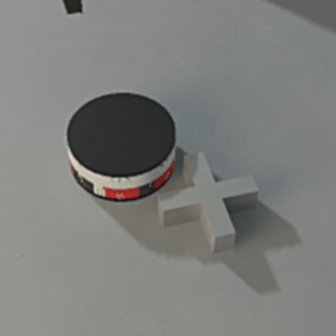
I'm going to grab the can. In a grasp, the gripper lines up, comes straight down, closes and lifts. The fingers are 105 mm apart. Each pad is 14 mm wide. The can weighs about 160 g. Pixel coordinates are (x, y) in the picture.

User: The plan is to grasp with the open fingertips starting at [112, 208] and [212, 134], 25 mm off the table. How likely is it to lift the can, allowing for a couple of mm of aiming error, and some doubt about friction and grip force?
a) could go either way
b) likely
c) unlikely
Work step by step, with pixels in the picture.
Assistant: Way in: clear.
The fingers overlap it by 10 mm from their tips.
They meet a corner or a slope.
That's too steep for friction to hold.
Answer: c
